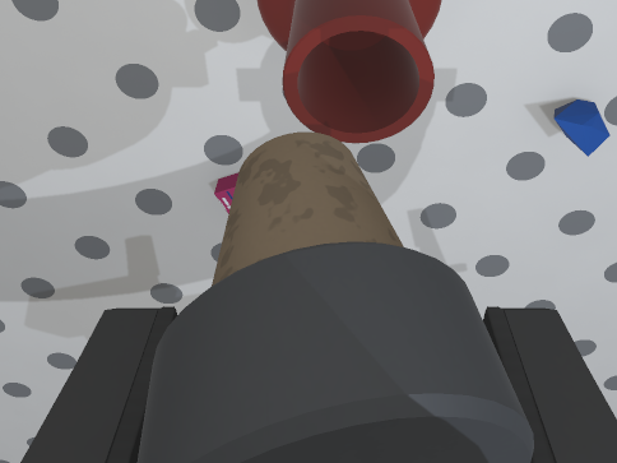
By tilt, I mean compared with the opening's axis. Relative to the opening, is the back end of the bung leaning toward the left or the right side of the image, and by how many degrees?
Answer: Toward the right side, 10 degrees
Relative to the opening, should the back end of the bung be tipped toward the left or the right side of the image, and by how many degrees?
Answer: Toward the left side, 10 degrees
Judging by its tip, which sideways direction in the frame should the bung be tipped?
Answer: Right
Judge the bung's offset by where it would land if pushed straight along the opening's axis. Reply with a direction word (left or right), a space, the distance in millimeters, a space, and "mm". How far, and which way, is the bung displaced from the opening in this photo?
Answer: left 11.6 mm
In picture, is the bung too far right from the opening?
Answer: No
